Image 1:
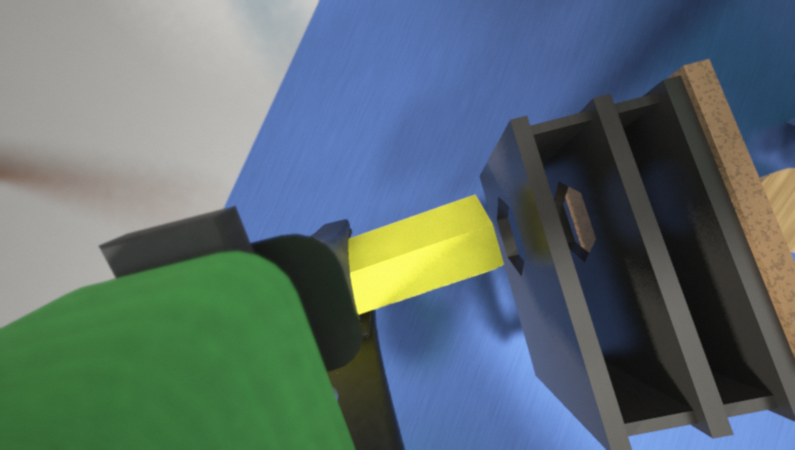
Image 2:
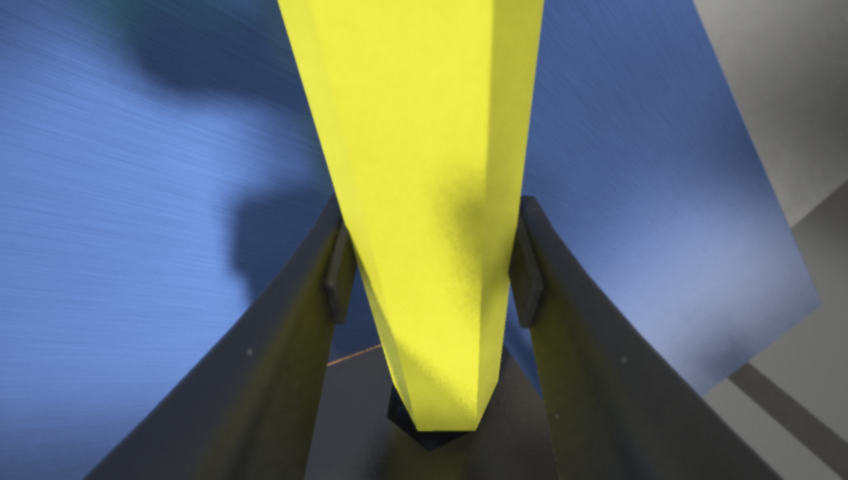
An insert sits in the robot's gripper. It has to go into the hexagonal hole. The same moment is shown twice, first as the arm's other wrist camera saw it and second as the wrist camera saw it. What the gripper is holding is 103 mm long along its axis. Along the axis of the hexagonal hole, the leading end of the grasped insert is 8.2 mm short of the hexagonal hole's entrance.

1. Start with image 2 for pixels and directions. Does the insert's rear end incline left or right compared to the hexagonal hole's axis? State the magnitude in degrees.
4.9 deg left
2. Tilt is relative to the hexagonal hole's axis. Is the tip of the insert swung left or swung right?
It's swung right.
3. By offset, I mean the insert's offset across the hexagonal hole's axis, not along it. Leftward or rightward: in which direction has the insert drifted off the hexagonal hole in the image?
Rightward
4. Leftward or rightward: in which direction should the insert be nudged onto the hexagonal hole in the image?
Leftward
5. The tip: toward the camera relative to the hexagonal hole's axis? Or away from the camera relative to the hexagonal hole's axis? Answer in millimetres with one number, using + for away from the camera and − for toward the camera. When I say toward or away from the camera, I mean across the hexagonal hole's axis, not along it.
0.9
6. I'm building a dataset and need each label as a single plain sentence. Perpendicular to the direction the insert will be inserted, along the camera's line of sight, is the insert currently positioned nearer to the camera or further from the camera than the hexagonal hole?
It is positioned further from the camera.
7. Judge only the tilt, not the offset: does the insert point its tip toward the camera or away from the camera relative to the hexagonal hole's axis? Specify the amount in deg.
2.6 deg away
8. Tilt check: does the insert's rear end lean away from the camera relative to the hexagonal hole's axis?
no
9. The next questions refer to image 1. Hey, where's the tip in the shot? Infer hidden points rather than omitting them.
[486, 232]
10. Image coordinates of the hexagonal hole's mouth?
[509, 235]
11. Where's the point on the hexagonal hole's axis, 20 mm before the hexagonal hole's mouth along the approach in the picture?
[458, 247]
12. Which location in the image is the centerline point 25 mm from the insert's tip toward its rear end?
[425, 253]
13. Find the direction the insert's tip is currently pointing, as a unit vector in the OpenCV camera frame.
[0.94, -0.33, -0.06]
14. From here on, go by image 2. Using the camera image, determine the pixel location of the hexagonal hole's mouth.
[434, 396]
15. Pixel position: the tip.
[445, 381]
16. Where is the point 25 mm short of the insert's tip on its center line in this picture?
[441, 337]
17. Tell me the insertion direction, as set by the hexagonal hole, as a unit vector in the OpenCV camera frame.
[0.00, 0.77, 0.64]
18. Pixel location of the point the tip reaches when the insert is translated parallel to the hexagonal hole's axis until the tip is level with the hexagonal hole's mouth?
[444, 394]
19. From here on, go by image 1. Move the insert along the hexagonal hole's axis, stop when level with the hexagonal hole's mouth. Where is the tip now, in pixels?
[507, 227]
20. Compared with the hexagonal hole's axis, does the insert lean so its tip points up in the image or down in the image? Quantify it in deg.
5.5 deg up
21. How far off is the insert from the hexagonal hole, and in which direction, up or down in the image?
3.2 mm up
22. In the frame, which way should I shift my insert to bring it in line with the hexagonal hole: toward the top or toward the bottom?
bottom
